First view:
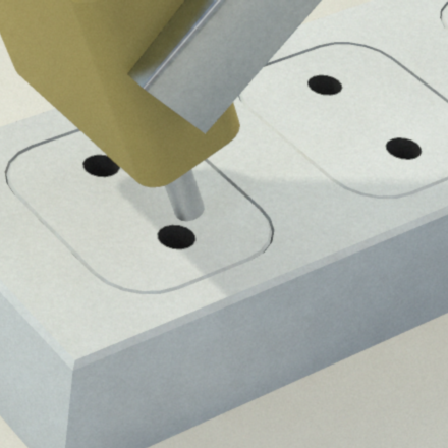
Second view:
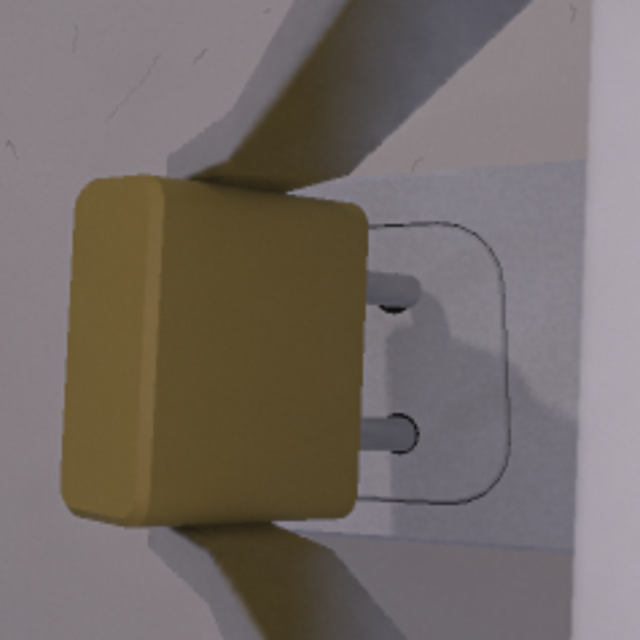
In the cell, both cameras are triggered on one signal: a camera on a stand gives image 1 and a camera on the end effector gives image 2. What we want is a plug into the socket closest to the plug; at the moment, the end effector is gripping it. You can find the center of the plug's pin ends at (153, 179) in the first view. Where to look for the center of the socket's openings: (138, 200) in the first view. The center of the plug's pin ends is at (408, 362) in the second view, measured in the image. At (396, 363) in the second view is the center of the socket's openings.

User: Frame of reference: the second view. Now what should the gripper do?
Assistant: Swing the plug's tail end 9° down in the image and 20° towards the camera, pivoting on its tip. Turn it 2° counterclockwise, as seen from its tail end. Move the plug 2.7 mm away from the camera. Then slide it straight in.
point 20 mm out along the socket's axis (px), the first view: (151, 88)
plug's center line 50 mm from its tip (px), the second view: (110, 348)
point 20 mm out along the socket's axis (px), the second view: (338, 374)
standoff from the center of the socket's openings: 2.7 mm
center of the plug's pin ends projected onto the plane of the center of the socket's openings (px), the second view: (415, 361)
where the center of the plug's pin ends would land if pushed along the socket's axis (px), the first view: (152, 194)

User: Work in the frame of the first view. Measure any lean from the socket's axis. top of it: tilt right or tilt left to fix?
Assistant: right

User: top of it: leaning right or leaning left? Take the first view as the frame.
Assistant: left
